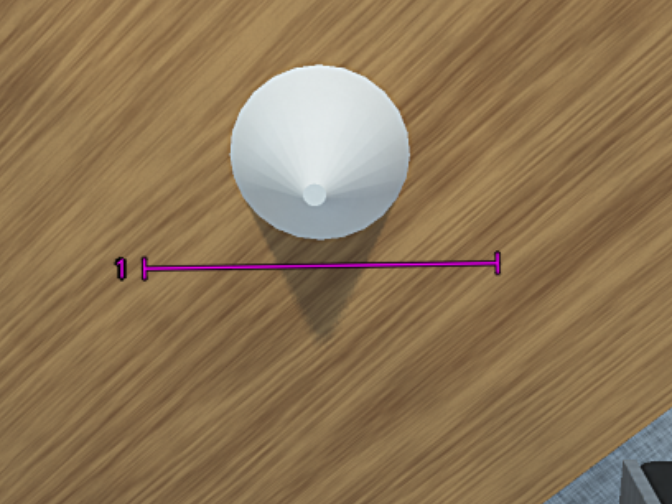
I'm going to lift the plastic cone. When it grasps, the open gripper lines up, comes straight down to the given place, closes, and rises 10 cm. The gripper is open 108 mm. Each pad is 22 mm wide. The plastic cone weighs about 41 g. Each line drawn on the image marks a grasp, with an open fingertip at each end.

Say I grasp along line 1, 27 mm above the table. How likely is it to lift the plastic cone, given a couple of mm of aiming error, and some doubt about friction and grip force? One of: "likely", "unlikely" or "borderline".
unlikely
